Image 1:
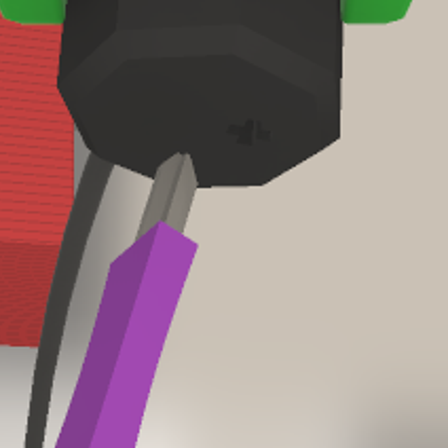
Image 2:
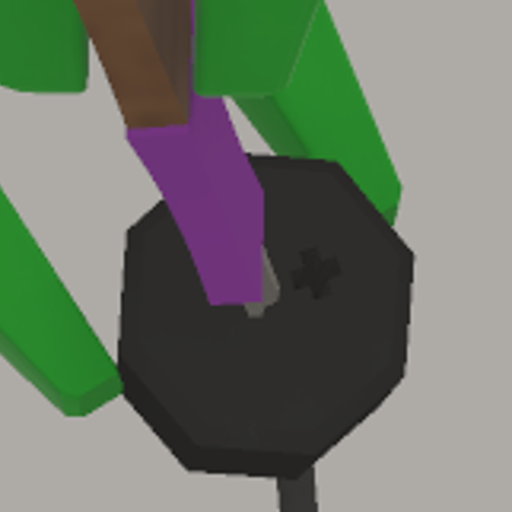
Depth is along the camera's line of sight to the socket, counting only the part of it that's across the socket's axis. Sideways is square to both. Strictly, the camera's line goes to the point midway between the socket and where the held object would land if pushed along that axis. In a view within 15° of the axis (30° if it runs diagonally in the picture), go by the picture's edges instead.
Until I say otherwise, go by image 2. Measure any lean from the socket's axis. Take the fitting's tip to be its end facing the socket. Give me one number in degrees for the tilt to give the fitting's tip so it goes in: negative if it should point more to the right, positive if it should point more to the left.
+16.4°
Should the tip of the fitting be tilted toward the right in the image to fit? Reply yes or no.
no
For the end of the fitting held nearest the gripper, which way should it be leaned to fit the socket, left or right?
right
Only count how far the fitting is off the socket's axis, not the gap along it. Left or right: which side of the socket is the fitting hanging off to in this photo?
left
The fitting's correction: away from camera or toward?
Away from the camera.
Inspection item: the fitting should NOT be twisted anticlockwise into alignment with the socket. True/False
False
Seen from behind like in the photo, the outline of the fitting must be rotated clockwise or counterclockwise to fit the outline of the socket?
counterclockwise
